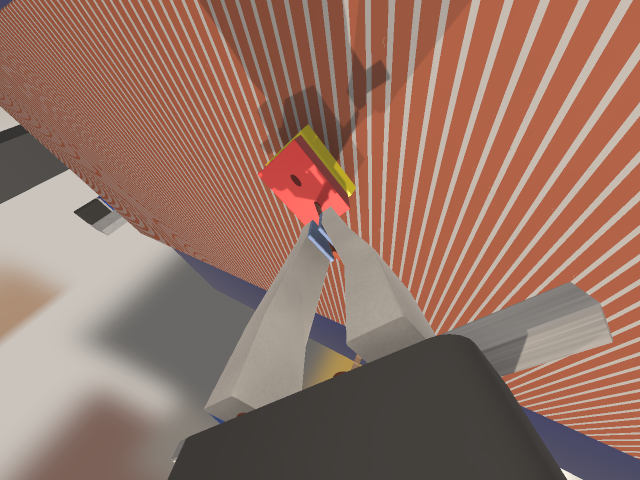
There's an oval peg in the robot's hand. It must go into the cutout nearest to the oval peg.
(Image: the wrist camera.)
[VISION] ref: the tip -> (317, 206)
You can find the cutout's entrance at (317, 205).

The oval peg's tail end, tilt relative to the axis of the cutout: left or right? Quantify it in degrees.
Right, 11.8 deg

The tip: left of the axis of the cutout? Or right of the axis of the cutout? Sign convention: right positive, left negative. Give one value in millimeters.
0.4

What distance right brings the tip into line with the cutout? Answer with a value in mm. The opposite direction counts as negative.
-0.4

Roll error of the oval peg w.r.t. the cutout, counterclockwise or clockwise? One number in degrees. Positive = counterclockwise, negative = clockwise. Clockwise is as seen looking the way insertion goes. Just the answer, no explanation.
0.1

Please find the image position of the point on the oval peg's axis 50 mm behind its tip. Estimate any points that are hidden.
(328, 232)

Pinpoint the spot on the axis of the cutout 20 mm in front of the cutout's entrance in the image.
(316, 213)

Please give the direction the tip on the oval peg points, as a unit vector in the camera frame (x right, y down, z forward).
[-0.15, -0.50, 0.85]

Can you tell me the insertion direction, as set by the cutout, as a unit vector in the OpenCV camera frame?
[0.05, -0.49, 0.87]

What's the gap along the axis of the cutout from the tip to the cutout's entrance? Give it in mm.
Unclear at this size: roughly 0 to 20 mm. A closer look would help.

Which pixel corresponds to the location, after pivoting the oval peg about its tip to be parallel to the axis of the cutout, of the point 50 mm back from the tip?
(313, 232)

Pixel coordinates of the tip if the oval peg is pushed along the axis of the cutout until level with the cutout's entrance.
(318, 205)
